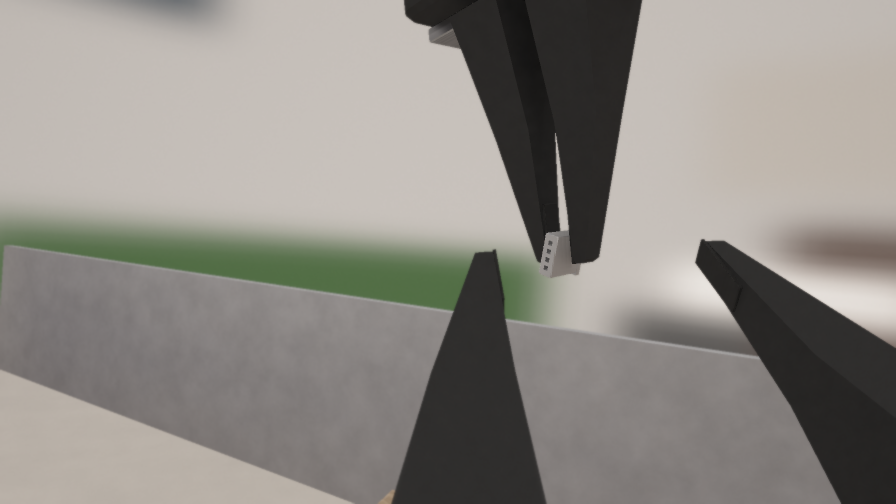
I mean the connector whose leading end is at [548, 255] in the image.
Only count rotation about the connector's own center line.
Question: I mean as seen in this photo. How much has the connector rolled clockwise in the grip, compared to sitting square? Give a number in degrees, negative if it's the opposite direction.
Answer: 20
